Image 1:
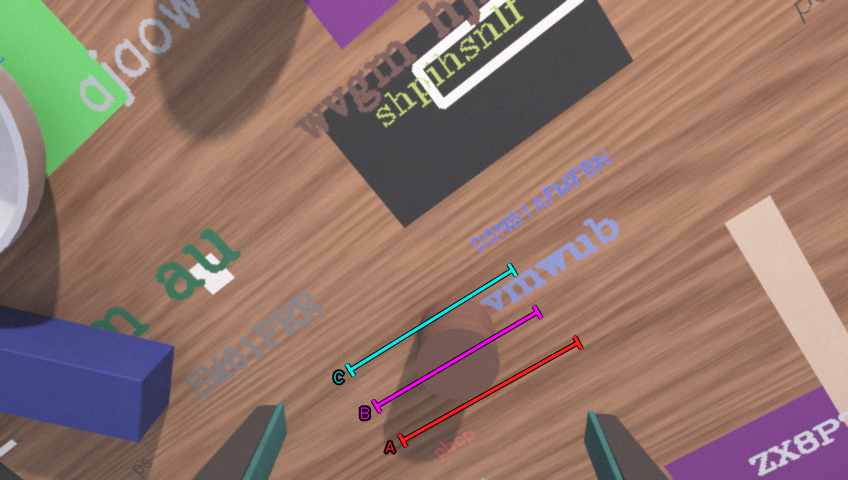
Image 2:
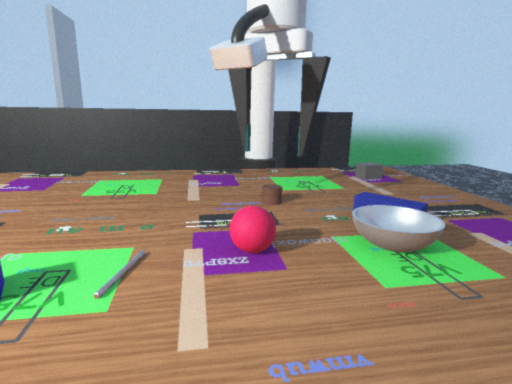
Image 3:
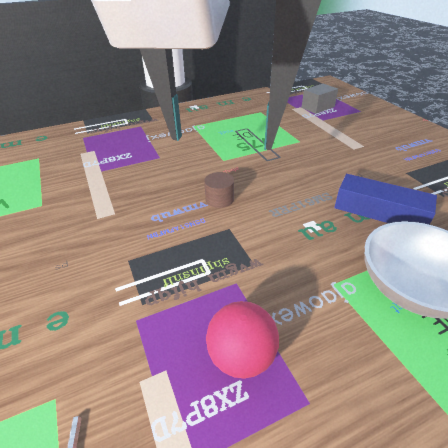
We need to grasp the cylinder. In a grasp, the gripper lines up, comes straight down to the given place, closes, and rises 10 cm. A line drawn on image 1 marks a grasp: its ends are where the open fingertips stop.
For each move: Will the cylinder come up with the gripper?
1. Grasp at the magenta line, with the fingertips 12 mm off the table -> Yes
